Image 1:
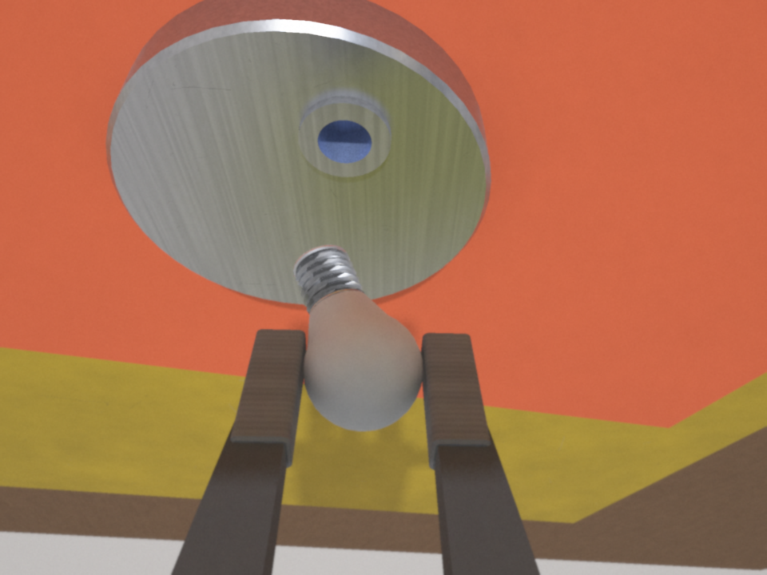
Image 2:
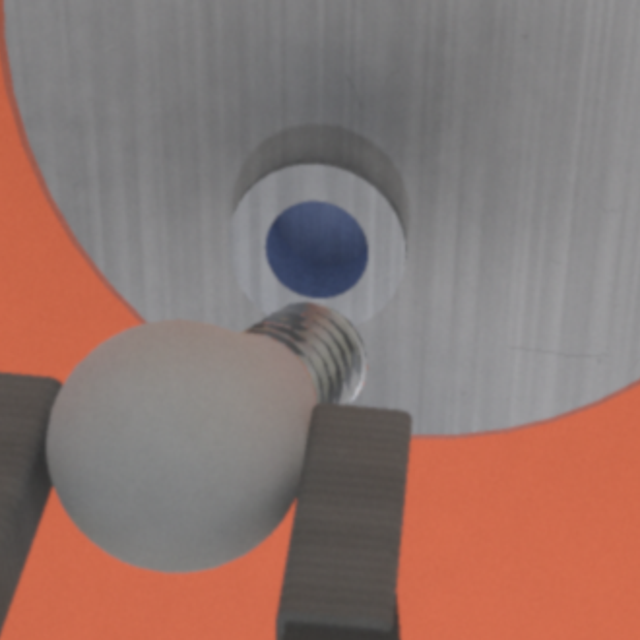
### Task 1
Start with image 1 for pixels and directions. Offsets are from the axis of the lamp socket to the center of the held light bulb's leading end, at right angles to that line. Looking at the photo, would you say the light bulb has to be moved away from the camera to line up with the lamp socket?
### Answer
No

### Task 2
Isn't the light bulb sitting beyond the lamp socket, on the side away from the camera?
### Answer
Yes

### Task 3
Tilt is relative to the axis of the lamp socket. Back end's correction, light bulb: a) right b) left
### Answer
b

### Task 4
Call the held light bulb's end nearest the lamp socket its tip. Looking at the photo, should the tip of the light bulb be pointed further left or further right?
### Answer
It should be pointed further right.

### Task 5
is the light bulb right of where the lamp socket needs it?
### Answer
no

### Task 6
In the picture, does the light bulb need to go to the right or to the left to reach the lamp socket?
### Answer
It needs to go to the right.

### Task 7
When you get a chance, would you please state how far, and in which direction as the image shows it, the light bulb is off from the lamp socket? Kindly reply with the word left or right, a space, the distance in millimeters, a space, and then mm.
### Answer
left 3.4 mm
